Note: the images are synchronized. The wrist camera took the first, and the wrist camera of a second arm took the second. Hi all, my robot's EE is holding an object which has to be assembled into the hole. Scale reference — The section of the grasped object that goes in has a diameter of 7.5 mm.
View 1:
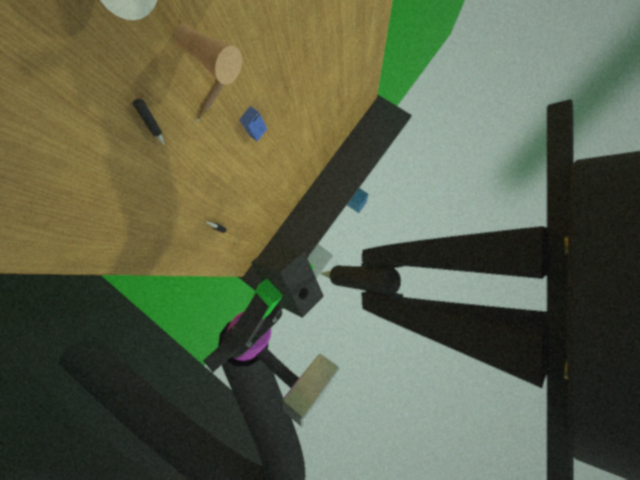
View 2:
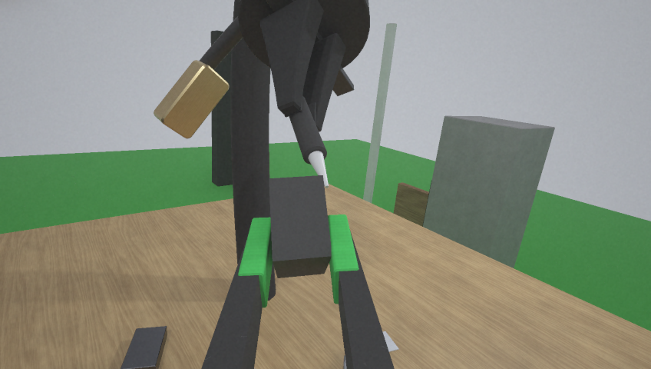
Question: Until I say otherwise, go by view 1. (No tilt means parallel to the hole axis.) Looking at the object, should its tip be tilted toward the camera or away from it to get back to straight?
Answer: toward
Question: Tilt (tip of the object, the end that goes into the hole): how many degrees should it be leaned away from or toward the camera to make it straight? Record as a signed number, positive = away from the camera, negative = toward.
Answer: -20°
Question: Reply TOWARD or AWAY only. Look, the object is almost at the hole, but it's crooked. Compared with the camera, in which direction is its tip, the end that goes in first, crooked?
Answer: AWAY
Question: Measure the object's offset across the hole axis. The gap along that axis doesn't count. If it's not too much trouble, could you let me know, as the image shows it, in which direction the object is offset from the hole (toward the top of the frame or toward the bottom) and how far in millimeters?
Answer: Toward the top of the frame, 15.4 mm
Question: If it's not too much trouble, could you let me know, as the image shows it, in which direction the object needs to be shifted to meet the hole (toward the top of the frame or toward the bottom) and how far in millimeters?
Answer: Toward the bottom of the frame, 15.4 mm
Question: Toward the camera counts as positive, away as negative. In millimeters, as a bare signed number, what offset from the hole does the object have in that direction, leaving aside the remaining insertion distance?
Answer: -7.0
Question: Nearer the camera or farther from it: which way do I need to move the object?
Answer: Nearer the camera.
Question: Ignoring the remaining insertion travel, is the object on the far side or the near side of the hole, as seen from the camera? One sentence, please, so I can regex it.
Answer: It is on the far side.
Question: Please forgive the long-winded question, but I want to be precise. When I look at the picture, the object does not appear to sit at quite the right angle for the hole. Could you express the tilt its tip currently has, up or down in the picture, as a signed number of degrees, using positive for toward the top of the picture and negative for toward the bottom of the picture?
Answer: -4°
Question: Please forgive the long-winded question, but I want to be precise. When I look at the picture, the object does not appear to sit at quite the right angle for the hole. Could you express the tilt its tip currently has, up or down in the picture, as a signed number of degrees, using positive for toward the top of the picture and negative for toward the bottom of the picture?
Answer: -4°
